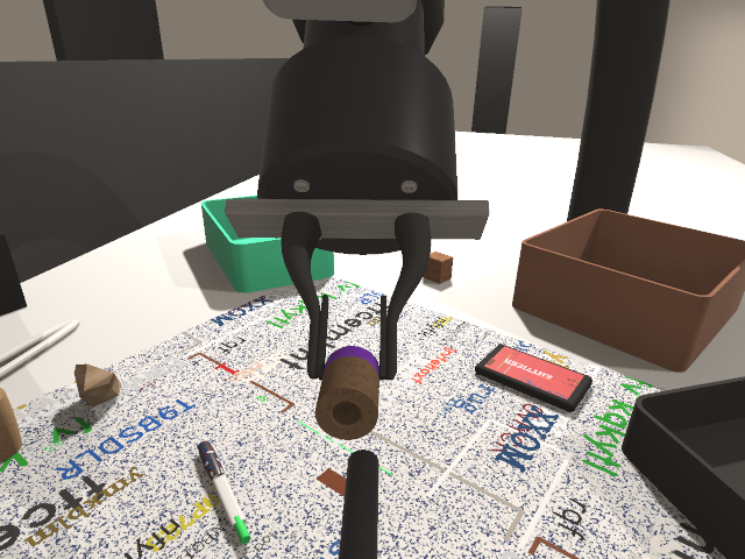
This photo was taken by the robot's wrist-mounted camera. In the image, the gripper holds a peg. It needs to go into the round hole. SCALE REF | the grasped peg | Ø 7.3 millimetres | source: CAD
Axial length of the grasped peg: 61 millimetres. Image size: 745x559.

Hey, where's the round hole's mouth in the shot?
(346, 414)
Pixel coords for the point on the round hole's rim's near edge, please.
(347, 403)
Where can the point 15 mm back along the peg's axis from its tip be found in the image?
(360, 509)
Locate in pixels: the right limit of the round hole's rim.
(360, 416)
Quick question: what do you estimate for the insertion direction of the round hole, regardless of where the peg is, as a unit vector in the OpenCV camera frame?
[0.03, -0.40, 0.92]
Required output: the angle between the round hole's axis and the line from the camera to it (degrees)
38
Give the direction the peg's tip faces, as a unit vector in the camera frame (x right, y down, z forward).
[0.02, -0.39, 0.92]
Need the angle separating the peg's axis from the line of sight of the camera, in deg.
41
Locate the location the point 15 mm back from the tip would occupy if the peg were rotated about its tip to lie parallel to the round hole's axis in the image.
(359, 509)
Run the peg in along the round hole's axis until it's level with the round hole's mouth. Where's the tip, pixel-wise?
(366, 413)
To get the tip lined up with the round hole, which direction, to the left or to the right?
left
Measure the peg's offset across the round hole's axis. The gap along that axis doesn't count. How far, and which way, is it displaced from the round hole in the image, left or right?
5 mm right
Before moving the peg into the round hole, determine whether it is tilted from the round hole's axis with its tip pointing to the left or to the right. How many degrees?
1° left
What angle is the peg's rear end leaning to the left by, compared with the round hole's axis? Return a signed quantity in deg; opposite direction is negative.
-1
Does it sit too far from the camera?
No.
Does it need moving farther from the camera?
Yes.
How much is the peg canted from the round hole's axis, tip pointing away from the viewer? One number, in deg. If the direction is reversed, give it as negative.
+1
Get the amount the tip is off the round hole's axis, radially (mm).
5
